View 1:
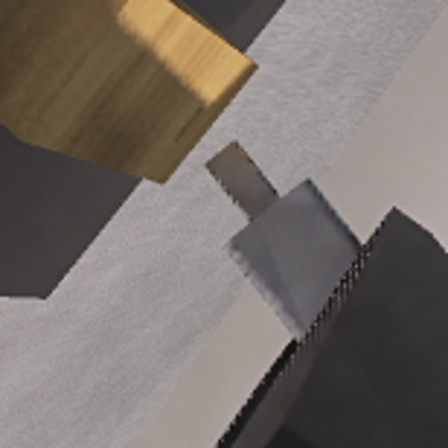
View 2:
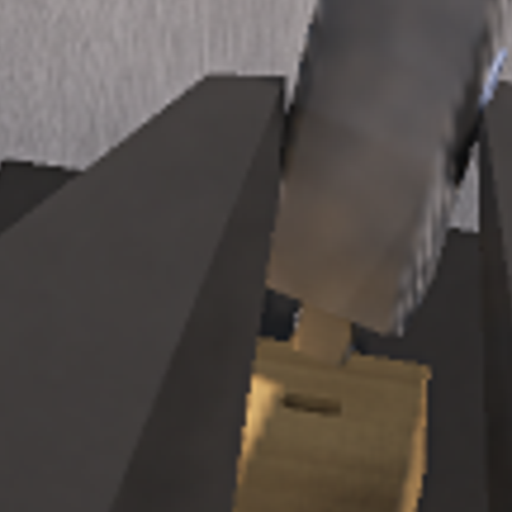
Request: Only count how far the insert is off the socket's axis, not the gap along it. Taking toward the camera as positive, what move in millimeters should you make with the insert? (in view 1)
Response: 1 mm
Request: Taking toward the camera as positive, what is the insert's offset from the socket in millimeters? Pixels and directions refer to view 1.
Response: -1 mm
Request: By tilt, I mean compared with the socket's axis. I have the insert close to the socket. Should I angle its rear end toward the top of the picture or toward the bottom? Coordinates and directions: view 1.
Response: Top
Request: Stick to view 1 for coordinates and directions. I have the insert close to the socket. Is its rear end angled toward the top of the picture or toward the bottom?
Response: Bottom
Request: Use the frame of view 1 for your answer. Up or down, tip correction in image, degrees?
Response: Down 10°
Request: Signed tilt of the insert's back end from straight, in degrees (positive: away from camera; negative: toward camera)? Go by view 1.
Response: +4°
